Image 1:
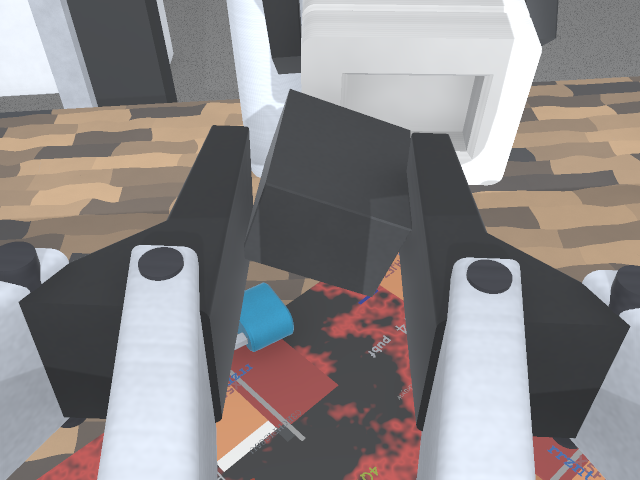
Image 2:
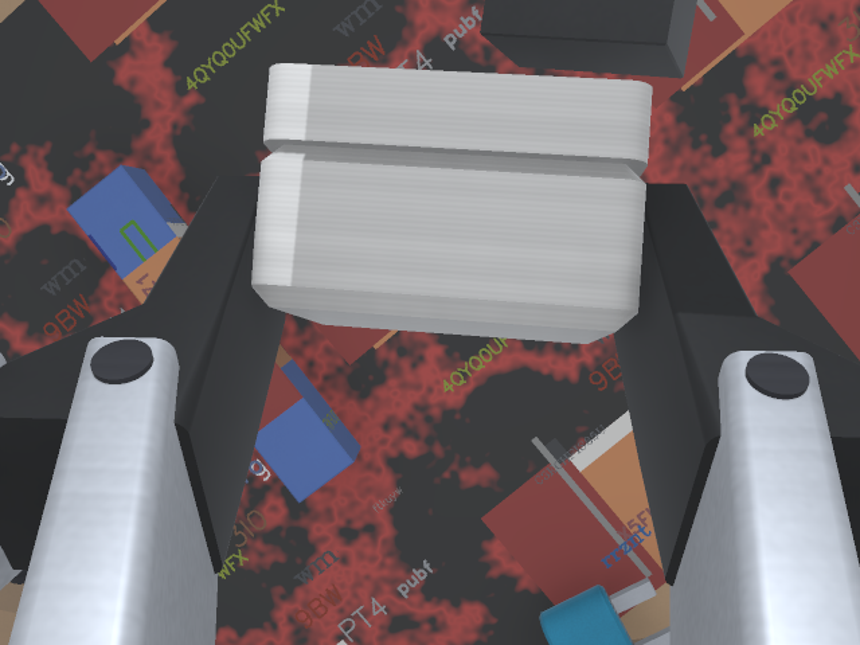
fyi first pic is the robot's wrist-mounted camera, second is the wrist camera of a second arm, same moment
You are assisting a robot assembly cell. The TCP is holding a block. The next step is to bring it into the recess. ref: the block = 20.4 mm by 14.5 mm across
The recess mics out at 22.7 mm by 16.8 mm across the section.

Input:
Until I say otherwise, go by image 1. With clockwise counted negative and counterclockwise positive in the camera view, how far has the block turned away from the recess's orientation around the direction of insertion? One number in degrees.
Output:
-17°

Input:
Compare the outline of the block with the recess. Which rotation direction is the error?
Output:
Clockwise

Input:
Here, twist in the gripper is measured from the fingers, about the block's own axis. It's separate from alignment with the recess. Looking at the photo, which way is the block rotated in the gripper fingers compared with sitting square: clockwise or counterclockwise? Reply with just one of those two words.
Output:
clockwise

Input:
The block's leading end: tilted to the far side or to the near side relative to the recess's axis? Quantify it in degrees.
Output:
Far side, 9°

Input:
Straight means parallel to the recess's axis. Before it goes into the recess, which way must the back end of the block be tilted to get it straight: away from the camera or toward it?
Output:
The back end must be tilted 9° away from the camera.

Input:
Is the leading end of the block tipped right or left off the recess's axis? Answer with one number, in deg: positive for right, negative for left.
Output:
4

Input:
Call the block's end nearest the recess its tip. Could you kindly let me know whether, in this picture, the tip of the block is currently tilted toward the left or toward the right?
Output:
The tip is tilted toward the right.

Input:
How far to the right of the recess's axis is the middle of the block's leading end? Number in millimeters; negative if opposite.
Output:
-13

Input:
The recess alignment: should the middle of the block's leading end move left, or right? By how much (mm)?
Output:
Right, 13 mm

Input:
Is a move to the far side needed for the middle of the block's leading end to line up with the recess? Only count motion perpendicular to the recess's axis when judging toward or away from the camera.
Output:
Yes

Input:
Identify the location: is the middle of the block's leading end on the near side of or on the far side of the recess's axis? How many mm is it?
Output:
Near side, 3 mm

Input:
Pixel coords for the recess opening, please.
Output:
[411, 119]

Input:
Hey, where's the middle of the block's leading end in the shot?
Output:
[336, 144]

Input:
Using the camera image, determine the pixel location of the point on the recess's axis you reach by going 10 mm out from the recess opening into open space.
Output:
[416, 158]

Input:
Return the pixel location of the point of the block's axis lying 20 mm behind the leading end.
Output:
[325, 222]

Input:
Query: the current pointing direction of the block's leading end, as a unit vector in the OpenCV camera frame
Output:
[0.09, -0.67, 0.74]

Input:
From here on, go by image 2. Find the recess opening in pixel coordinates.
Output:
[463, 120]

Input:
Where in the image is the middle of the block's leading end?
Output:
[584, 57]

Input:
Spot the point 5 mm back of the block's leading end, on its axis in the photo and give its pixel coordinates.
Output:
[591, 12]

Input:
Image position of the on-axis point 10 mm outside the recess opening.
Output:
[469, 36]

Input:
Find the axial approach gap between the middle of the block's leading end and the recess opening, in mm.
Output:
8 mm

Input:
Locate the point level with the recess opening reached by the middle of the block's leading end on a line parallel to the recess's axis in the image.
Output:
[579, 124]

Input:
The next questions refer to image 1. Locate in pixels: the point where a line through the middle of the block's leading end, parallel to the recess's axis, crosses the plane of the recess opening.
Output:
[335, 114]
